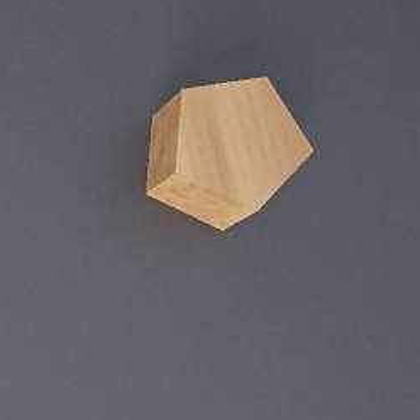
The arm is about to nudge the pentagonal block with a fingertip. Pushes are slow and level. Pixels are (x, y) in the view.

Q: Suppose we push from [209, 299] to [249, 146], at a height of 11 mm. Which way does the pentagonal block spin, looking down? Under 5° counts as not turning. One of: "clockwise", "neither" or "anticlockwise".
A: anticlockwise
